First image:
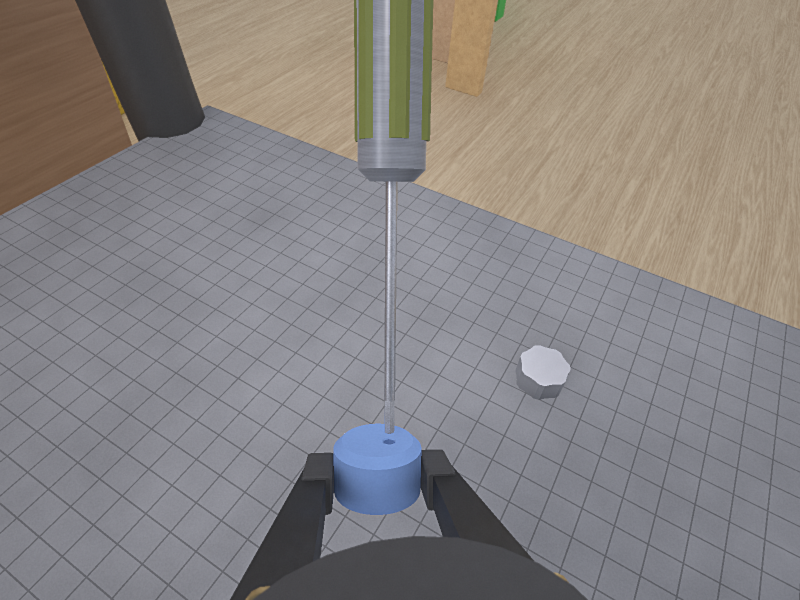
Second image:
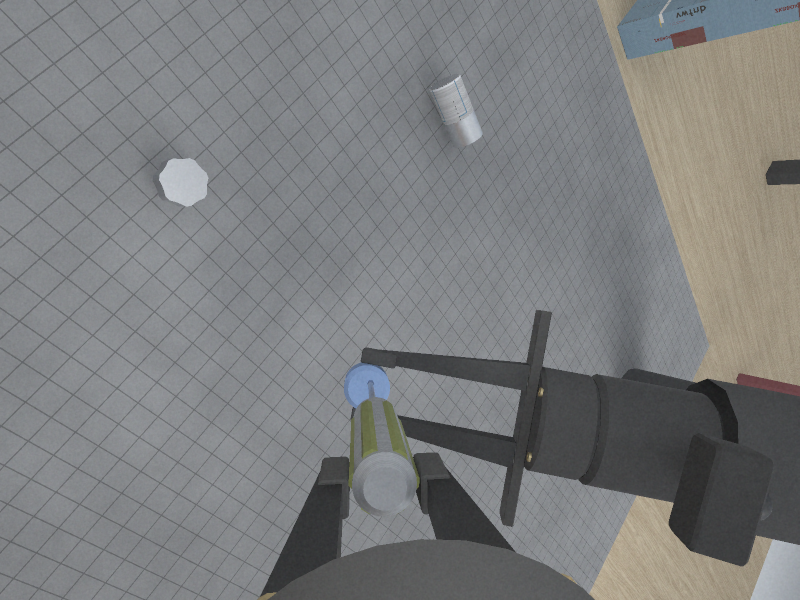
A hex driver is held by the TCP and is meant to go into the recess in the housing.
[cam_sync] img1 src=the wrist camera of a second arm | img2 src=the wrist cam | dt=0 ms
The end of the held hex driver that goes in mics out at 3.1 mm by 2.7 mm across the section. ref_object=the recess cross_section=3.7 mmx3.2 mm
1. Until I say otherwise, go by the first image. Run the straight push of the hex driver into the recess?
Yes. It's lined up and straight, so slide it straight in.
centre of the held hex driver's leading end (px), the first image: (389, 432)
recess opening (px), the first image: (389, 441)
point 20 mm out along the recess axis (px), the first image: (389, 375)
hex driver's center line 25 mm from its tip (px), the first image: (390, 348)
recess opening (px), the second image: (370, 383)
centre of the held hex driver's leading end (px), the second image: (370, 384)
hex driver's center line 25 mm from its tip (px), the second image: (371, 394)
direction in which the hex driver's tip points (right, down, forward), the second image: [-0.08, -0.03, 1.00]
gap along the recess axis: 2.8 mm
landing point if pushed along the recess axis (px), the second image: (370, 383)
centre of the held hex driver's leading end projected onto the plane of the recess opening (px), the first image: (389, 441)
